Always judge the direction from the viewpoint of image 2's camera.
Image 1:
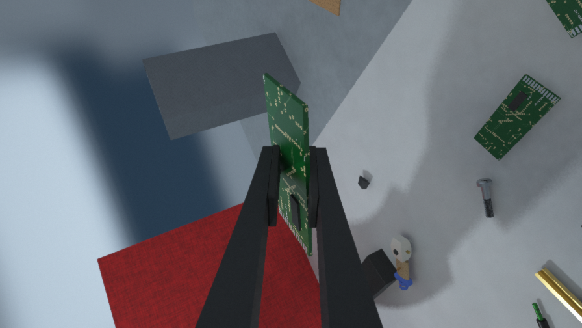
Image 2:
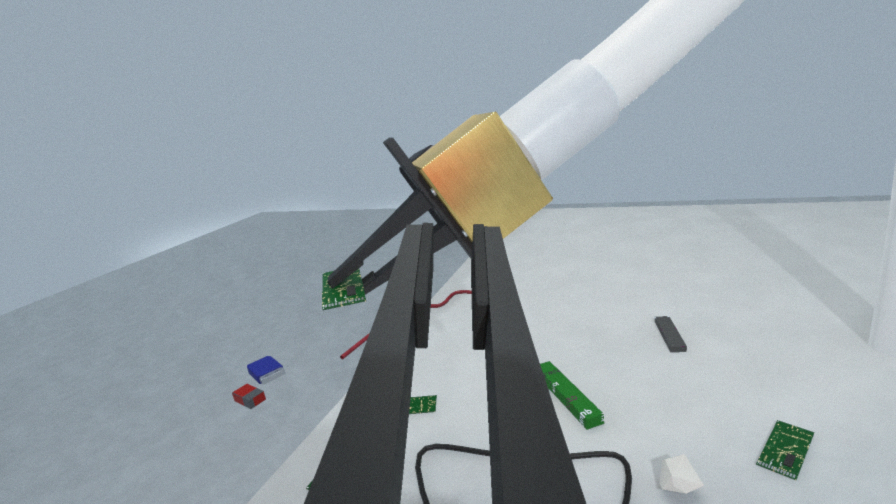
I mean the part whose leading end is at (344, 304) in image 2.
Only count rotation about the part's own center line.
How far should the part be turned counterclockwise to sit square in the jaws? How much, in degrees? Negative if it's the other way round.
+28
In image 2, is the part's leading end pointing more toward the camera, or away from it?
Toward
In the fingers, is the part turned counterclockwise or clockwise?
Clockwise
